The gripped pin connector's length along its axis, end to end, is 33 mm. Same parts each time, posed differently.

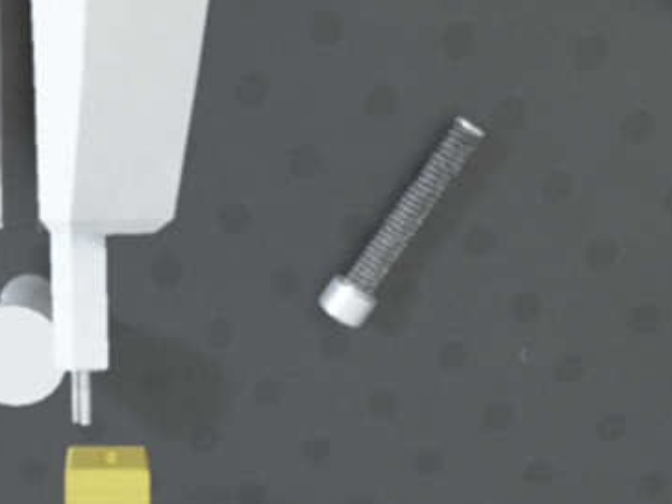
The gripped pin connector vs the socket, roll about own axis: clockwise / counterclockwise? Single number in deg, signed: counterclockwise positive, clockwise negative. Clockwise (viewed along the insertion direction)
19

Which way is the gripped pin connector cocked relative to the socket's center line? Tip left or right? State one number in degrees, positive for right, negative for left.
1

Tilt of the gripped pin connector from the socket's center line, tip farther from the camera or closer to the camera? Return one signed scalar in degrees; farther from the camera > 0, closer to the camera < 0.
-5
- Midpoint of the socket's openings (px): (107, 457)
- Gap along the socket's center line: 4.3 mm

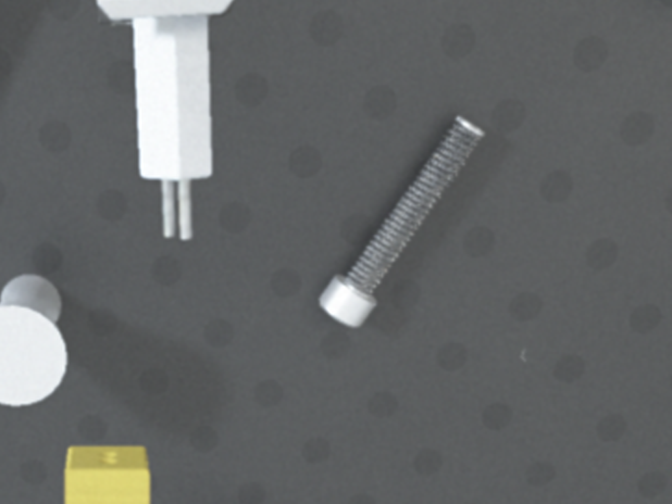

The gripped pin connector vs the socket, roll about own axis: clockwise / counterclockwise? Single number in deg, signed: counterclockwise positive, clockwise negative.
31

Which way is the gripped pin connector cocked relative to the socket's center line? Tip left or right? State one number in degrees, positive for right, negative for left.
3

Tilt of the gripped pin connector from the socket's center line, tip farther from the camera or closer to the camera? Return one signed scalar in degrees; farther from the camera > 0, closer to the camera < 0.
3
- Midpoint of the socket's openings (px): (107, 457)
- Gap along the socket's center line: 28.1 mm

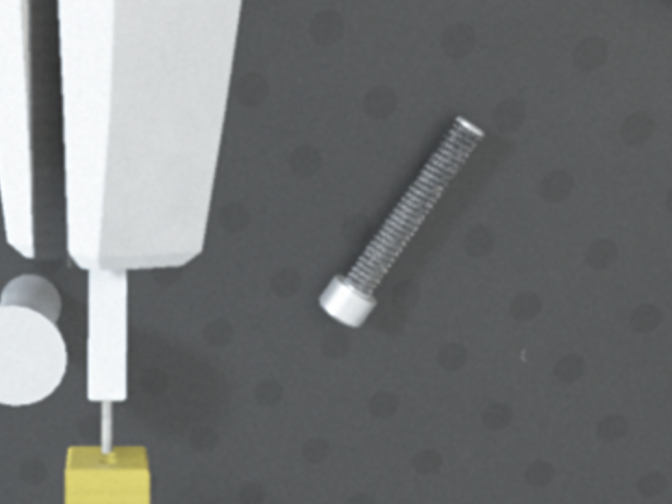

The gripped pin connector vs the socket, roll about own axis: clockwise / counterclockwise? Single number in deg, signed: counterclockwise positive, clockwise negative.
-1

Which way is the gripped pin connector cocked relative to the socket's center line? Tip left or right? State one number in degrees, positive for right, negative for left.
0

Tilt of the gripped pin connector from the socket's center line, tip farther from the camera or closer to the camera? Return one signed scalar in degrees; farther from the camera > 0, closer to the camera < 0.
-5
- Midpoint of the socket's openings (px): (107, 457)
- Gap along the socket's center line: 0.4 mm

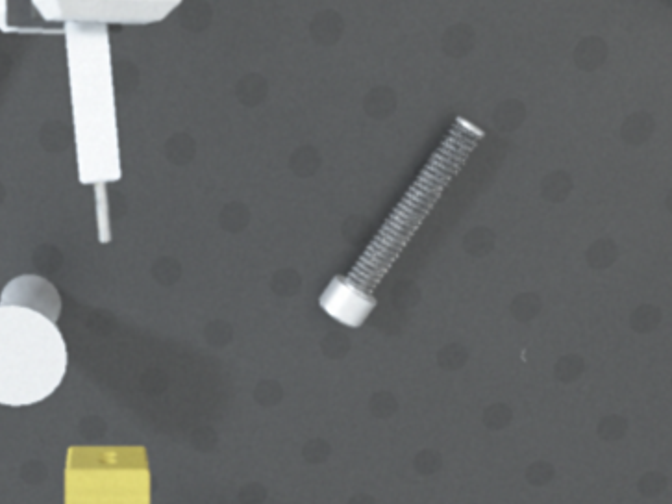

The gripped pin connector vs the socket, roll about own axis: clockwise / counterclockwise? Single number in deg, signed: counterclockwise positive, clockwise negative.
1

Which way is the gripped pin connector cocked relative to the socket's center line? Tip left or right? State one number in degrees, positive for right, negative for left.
5

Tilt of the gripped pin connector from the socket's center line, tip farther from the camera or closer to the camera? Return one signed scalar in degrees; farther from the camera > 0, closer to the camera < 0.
0
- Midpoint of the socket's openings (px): (107, 457)
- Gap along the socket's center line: 27.6 mm

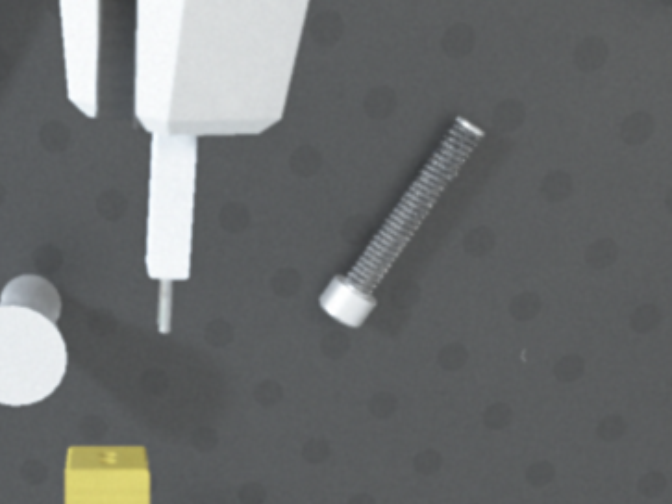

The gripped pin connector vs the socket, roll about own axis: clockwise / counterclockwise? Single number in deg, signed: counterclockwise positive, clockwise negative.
1

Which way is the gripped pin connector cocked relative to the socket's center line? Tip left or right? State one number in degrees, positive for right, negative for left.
-2

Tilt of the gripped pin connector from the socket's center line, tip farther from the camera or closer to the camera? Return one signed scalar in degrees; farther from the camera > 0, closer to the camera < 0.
8
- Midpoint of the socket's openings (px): (107, 457)
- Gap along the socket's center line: 16.9 mm

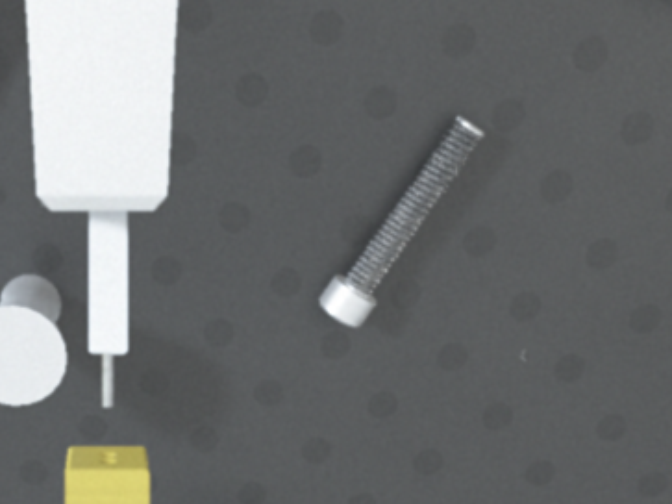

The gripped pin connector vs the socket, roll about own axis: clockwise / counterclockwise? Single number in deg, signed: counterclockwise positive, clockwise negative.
0

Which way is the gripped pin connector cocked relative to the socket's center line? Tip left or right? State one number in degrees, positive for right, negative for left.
0

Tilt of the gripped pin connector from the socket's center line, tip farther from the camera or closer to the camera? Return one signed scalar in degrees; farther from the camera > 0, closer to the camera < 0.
0
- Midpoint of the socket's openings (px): (107, 457)
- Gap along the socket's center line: 7.1 mm

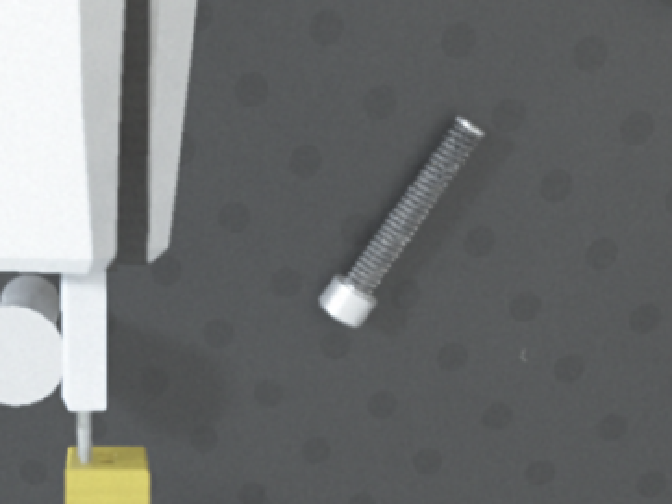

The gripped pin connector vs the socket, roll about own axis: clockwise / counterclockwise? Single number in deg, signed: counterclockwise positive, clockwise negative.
7

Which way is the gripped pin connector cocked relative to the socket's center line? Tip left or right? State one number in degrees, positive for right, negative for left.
0

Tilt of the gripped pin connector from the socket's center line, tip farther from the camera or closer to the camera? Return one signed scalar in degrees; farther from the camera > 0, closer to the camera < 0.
0
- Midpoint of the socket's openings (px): (107, 457)
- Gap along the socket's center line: 0.2 mm

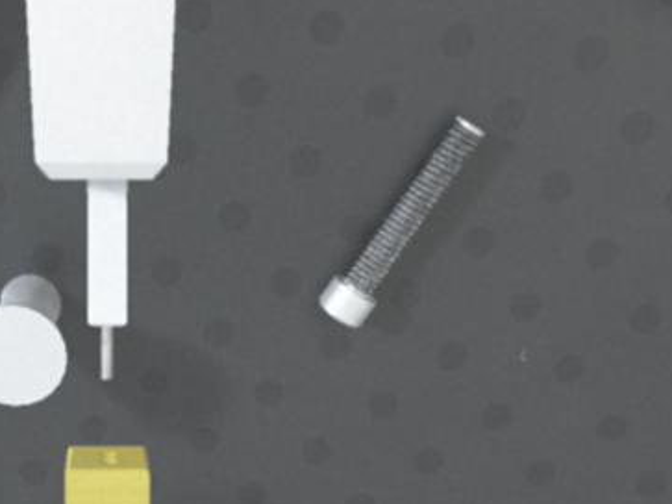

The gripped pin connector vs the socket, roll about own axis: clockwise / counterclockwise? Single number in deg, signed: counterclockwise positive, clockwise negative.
0

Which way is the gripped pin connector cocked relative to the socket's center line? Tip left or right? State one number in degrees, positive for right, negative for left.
0

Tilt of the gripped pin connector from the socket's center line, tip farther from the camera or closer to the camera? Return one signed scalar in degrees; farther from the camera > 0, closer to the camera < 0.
0
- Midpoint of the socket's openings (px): (107, 457)
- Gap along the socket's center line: 10.6 mm
